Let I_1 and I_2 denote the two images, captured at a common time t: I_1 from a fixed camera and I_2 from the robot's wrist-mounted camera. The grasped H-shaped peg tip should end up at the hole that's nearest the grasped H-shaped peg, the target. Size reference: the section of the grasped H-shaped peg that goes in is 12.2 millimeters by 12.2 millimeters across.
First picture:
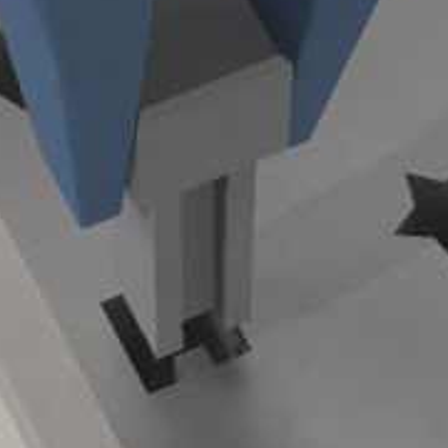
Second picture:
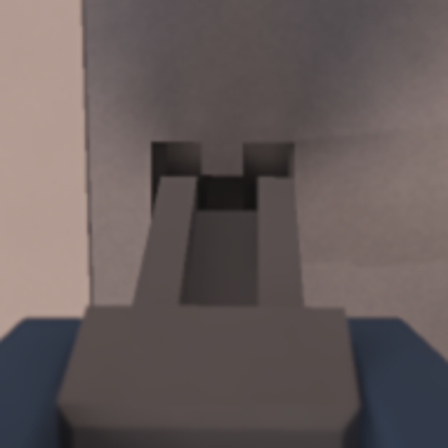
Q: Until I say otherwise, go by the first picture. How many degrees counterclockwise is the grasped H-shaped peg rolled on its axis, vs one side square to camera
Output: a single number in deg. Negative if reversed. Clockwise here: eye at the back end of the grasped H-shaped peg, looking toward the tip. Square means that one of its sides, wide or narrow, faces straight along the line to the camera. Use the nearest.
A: 25

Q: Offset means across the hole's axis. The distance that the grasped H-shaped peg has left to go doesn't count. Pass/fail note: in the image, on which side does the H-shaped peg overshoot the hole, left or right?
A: Right

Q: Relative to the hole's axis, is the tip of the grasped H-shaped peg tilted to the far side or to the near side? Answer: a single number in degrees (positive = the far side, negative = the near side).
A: 0

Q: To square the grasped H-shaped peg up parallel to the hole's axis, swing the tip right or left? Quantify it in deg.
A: 0°

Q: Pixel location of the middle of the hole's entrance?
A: x=175, y=326

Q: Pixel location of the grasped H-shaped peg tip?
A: x=181, y=298

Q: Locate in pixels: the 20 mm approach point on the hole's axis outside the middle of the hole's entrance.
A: x=174, y=244

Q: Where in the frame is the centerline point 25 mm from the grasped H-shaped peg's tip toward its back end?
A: x=180, y=189

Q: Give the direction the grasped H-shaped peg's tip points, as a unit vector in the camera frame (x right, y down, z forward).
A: [-0.03, 0.40, 0.92]

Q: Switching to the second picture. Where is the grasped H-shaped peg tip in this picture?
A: x=227, y=240

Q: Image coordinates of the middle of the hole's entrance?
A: x=222, y=211

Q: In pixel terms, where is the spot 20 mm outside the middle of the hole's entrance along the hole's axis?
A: x=216, y=280

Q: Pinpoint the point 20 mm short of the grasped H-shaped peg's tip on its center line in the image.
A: x=222, y=317

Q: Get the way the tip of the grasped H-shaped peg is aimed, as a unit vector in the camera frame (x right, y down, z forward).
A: [0.03, -0.32, 0.95]

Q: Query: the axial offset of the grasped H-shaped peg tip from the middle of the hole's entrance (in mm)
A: 7.4

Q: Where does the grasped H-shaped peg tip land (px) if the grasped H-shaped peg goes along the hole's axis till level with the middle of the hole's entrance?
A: x=228, y=216

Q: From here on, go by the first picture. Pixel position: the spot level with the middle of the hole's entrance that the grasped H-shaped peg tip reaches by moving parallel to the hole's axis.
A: x=182, y=328
